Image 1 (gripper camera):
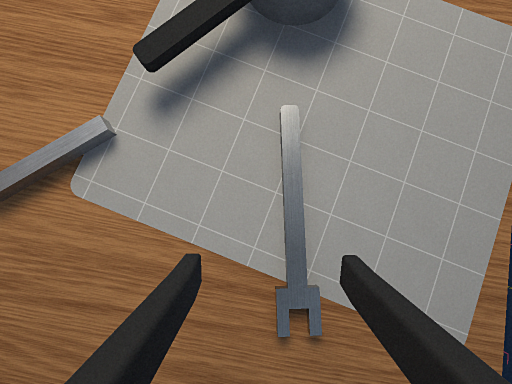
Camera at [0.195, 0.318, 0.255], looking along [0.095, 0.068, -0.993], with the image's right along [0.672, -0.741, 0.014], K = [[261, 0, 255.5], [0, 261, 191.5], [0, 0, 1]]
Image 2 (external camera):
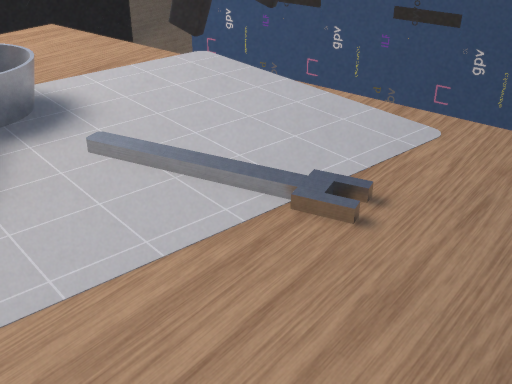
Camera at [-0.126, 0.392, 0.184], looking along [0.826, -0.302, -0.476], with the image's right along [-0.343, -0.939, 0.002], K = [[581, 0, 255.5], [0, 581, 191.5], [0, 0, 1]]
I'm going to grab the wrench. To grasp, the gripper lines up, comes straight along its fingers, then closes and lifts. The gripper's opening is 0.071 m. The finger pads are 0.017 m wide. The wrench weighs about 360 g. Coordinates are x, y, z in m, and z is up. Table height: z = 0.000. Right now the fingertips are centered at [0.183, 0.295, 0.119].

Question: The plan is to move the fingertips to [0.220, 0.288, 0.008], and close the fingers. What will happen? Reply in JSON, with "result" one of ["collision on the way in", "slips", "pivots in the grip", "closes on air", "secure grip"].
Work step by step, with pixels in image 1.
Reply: Open fingertips: [256, 223] and [331, 224]
Their height above the table: 0.008 m
Way in: clear.
The fingers overlap it by 0.006 m from their tips.
Width at the pads: 0.017 m
Once gripped, the pads press on it head-on.
Weight: about 360 g
Center of mass: [294, 225]
The pads can hold that.
Answer: {"result": "secure grip"}

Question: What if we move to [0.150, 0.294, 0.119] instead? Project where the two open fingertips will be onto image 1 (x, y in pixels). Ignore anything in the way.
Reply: [155, 321] and [298, 323]

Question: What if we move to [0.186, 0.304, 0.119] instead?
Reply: [192, 252] and [330, 253]

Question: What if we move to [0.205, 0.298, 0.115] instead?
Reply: [226, 231] and [359, 233]

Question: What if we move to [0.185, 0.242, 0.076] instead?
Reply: [274, 310] and [381, 311]
